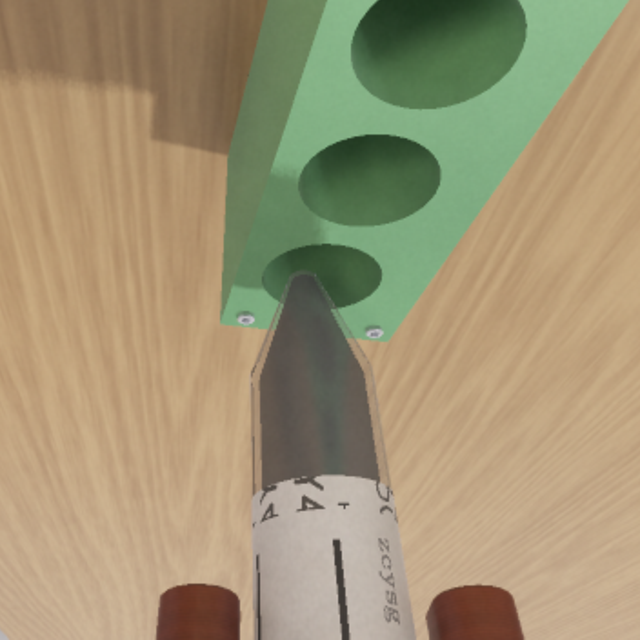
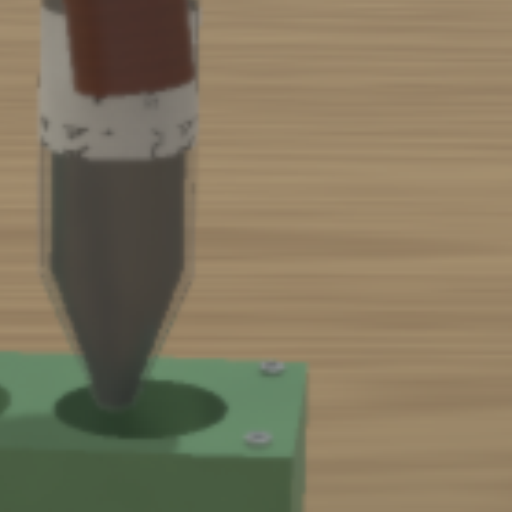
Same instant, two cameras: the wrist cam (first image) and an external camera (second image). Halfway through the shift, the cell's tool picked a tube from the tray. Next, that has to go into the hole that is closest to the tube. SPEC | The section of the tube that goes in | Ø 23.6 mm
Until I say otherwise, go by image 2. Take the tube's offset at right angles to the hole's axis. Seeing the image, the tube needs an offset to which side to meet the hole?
The right

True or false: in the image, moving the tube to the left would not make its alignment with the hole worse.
False

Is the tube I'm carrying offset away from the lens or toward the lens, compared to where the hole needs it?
It's offset toward the lens.
